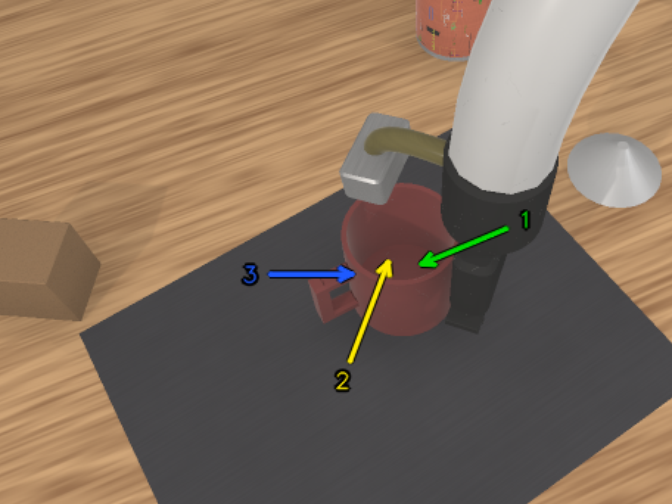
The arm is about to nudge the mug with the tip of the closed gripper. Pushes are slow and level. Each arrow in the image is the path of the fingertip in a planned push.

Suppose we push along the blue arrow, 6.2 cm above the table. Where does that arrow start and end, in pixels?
From (270, 274) to (351, 274)

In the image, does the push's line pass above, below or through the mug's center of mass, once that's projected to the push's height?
Below it

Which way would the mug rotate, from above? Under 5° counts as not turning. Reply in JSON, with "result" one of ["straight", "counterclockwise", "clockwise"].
{"result": "counterclockwise"}
